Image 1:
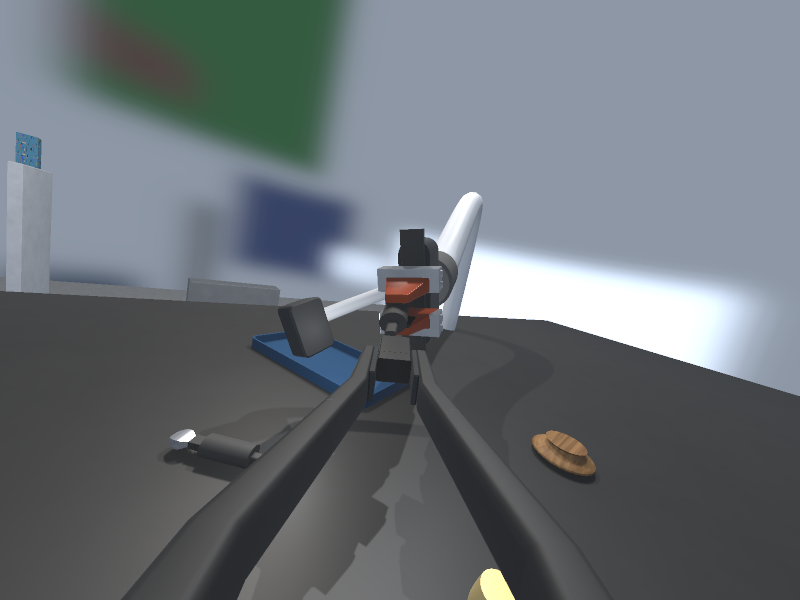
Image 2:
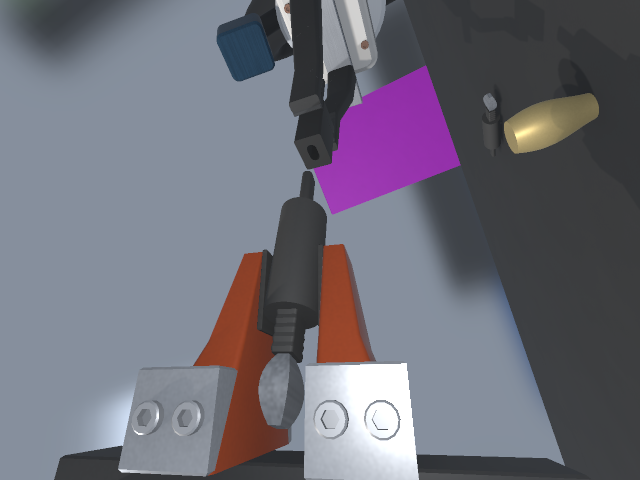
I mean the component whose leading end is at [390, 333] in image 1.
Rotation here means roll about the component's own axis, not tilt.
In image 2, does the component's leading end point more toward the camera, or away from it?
away
